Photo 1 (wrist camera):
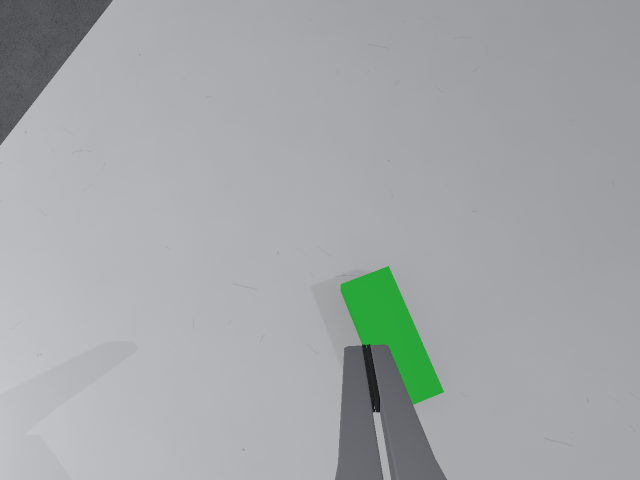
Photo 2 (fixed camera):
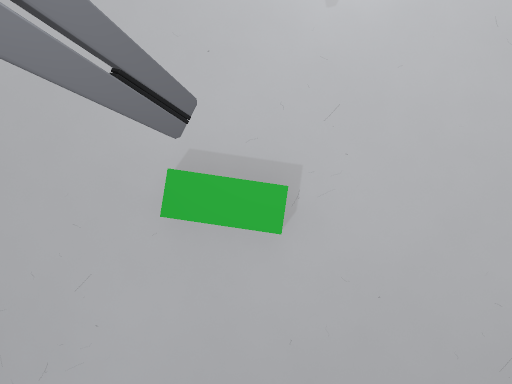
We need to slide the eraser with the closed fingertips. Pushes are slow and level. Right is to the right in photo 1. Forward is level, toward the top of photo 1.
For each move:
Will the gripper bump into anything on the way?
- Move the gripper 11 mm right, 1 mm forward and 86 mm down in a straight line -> Yes.
